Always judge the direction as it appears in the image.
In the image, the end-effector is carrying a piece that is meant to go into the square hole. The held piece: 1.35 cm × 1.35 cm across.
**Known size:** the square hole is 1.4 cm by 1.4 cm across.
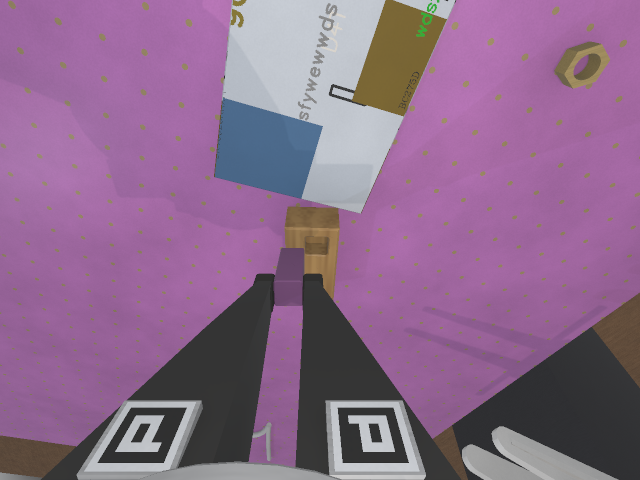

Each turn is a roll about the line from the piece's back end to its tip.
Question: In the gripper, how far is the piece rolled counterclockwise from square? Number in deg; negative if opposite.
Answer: 0.0
